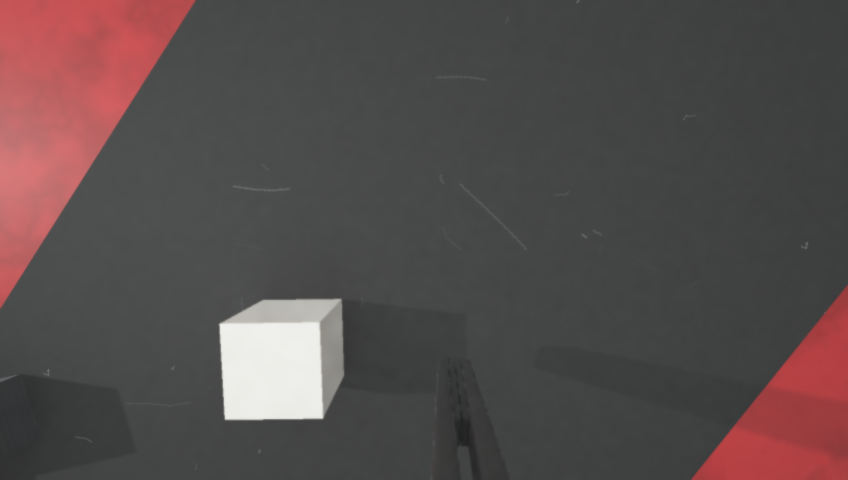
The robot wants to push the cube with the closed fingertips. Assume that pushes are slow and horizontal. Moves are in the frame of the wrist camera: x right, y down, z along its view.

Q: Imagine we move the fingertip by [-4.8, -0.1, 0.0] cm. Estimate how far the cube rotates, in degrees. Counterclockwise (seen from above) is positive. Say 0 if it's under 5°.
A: 0

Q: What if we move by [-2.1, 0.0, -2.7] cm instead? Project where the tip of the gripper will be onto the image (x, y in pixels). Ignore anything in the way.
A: [380, 407]

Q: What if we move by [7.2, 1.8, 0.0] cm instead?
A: [673, 424]

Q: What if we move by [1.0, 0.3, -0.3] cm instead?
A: [485, 382]

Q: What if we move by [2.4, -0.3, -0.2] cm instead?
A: [528, 361]
